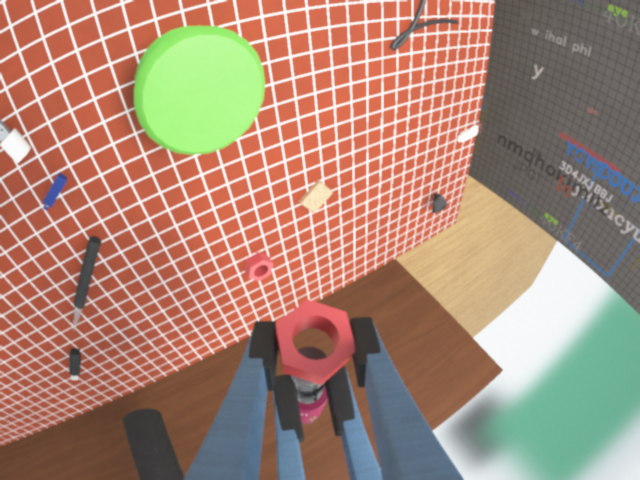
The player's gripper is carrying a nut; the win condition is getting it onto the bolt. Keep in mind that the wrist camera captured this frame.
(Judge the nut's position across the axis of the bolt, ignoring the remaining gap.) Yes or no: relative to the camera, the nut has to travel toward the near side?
Yes

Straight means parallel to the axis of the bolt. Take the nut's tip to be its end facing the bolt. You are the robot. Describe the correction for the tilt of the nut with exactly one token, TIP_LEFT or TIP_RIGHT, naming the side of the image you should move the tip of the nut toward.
TIP_RIGHT

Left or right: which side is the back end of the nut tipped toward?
Right

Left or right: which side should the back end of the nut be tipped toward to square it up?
Left
